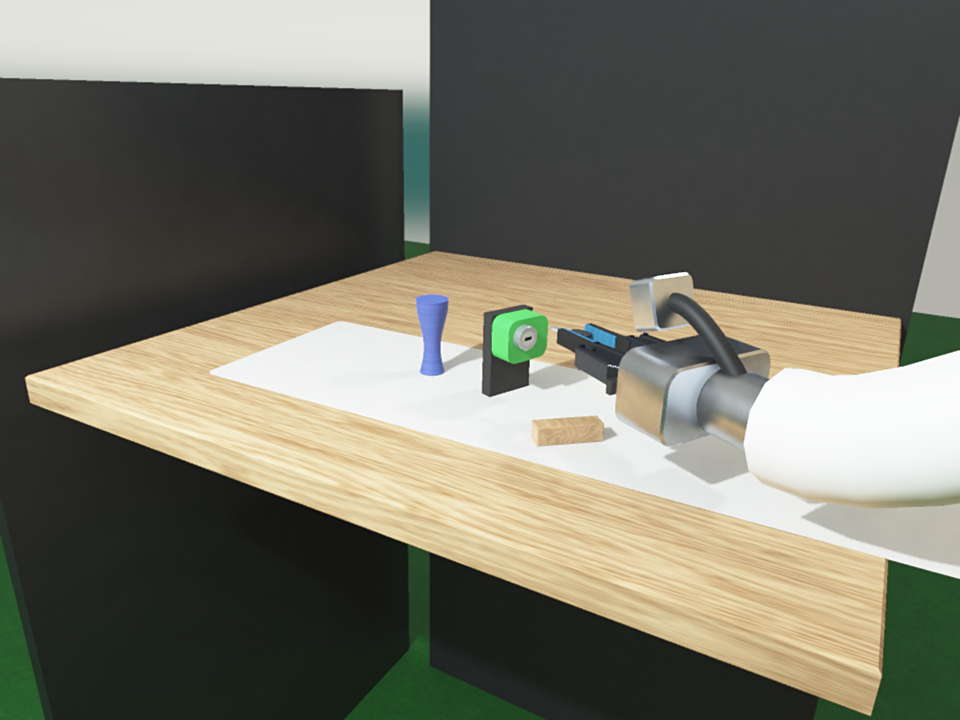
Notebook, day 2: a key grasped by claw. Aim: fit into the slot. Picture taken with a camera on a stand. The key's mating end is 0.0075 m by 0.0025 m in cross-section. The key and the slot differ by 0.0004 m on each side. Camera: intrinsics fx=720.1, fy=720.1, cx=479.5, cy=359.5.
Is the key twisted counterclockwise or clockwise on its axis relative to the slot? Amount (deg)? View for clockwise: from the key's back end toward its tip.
Can't tell exactly from this view: somewhere between 11° clockwise and 29° counterclockwise. I'd look again from closer, or from another side.
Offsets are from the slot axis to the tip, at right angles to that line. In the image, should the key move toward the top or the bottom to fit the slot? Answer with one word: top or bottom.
bottom
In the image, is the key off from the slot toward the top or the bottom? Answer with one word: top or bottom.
top
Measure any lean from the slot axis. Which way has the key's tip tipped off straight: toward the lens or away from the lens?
Toward the lens, by 7°.
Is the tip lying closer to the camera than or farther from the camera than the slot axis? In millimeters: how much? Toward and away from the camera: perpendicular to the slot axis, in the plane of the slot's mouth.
12 mm farther
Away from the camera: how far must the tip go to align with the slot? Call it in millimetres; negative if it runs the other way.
-12
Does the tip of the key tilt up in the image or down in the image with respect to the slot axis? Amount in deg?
3° down
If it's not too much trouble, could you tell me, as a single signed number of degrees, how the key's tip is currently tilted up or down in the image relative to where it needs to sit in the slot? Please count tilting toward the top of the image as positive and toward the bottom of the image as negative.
-3°
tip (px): x=551, y=327
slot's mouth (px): x=528, y=338
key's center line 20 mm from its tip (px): x=570, y=332
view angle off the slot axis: 46°
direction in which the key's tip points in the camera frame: [-0.73, -0.26, 0.64]
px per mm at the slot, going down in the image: 1.1
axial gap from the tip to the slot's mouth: 10 mm
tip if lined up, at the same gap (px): x=535, y=341
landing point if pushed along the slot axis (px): x=544, y=324
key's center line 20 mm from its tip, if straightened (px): x=567, y=333
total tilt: 8°
